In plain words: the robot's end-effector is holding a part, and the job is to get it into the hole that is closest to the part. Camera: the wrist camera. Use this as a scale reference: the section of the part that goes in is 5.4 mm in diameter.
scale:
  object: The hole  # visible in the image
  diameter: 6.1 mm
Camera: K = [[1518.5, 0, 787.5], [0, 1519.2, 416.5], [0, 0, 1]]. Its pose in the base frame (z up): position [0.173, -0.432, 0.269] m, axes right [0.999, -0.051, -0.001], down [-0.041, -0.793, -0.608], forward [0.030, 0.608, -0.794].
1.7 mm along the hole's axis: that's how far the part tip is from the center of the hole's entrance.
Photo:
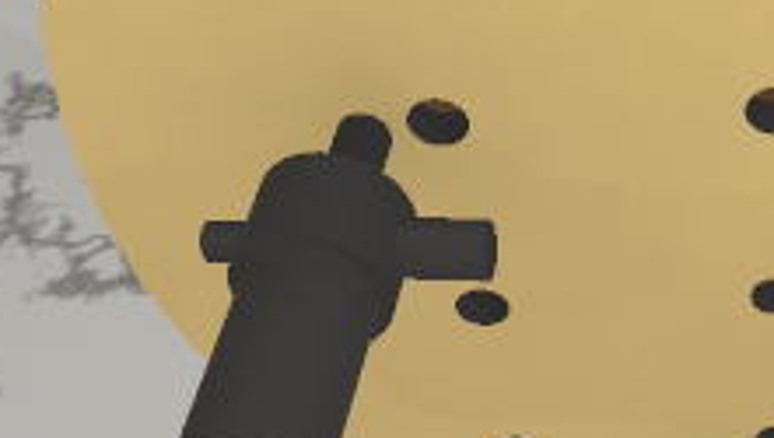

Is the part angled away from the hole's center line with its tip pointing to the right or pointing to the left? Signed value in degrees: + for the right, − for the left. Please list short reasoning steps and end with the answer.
Tip at [365, 133]
30 mm back along its center line: [288, 360]
If it were straight, that would be at [324, 371]
The difference has a component of 36.4 px to the left
At about 12.25 px/mm, that's 36.4 / 12.25 = 3.0 mm
Its tail end leans asin(3.0 / 30) = 6° that way, so its tip points to the right
=> +6

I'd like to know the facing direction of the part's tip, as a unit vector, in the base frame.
[0.09, 0.99, -0.04]

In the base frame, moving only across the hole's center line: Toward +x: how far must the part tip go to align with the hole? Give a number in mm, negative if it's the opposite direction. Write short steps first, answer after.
Move to the right ≈ 6.7 mm, along [0.95, 0.00, -0.30]
Move away from the viewer ≈ -1.7 mm, along [-0.30, 0.00, -0.95]
x: 6.7 × 0.95 + -1.7 × -0.3 = 6.9 mm
=> +6.9

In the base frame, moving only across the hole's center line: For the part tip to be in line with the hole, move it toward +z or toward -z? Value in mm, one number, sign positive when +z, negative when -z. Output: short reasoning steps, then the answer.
Move to the right ≈ 6.7 mm, along [0.95, 0.00, -0.30]
Move away from the viewer ≈ -1.7 mm, along [-0.30, 0.00, -0.95]
z: 6.7 × -0.3 + -1.7 × -0.95 = -0.4 mm
=> -0.4

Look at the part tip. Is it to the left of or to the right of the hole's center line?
left

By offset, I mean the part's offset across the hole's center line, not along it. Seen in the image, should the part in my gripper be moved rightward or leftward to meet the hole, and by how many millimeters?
Rightward, 6.7 mm

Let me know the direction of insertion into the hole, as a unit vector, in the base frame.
[0.00, 1.00, 0.00]

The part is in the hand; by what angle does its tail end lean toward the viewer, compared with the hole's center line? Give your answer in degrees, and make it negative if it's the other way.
+1

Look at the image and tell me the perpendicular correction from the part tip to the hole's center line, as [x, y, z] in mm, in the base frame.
[6.9, 0.0, -0.4]

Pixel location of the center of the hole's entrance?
[438, 122]

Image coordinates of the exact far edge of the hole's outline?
[434, 145]

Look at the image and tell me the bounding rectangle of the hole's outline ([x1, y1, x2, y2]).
[406, 98, 469, 145]

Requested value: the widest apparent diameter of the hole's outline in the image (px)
64

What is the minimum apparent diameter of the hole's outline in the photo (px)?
46

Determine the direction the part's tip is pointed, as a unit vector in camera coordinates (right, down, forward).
[0.04, -0.76, 0.64]

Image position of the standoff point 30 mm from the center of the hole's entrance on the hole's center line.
[407, 355]

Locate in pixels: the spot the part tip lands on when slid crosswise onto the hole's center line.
[436, 134]
